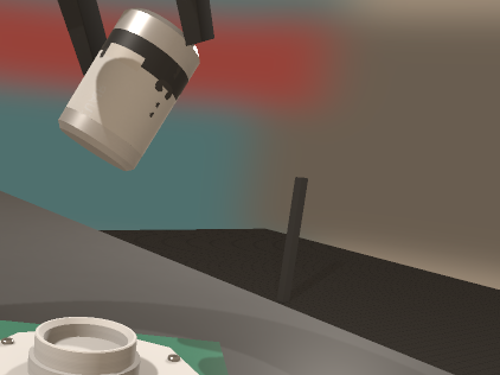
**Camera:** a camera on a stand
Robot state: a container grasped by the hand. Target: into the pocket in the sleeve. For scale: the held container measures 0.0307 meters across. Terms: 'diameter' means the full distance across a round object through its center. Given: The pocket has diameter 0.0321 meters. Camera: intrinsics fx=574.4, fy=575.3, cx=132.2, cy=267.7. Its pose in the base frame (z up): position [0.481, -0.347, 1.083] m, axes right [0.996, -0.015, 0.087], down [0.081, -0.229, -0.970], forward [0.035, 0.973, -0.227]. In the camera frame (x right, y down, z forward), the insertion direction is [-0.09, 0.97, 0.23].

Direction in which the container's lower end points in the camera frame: [-0.53, 0.85, 0.06]

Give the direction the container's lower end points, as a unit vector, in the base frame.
[-0.46, -0.13, -0.88]
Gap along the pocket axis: 67.9 mm
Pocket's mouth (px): [86, 332]
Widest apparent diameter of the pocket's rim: 85 px
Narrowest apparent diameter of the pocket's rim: 29 px

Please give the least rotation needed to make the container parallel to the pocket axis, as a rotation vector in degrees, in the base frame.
[8, -27, 0]
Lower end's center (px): [93, 150]

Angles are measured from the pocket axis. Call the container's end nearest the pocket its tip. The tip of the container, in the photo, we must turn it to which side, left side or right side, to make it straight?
right

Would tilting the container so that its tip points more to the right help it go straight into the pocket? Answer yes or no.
yes
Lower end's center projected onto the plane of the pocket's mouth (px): [80, 336]

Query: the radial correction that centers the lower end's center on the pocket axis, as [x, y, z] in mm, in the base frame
[2.0, 4.2, 0.0]

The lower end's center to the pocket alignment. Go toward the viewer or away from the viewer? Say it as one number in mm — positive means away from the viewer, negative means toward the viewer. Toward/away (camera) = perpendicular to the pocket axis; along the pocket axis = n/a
4.1

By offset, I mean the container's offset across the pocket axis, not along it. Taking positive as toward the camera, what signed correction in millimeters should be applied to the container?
-4.1 mm

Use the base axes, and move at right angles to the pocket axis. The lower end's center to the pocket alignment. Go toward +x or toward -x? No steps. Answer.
+x

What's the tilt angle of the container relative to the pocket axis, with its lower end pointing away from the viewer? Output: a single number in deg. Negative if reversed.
-7

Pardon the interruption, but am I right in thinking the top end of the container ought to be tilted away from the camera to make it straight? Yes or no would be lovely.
No
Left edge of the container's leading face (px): [60, 128]
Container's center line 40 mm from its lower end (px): [155, 49]
